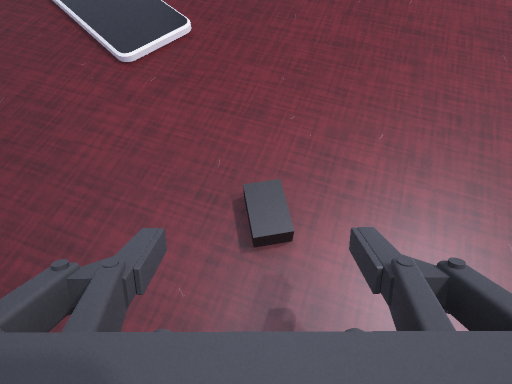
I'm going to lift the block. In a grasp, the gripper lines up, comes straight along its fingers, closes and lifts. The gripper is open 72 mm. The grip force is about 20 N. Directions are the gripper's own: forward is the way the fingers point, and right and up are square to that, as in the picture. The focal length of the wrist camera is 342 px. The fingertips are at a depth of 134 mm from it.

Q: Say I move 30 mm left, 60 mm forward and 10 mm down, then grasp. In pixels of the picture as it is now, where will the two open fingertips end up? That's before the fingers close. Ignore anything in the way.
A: (142, 209) and (268, 209)

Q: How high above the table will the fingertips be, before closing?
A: 7 mm

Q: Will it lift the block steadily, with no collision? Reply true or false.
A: false

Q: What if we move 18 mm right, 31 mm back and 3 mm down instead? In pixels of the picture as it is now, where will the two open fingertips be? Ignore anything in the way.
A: (201, 292) and (434, 291)

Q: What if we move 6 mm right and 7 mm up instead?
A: (180, 223) and (366, 222)
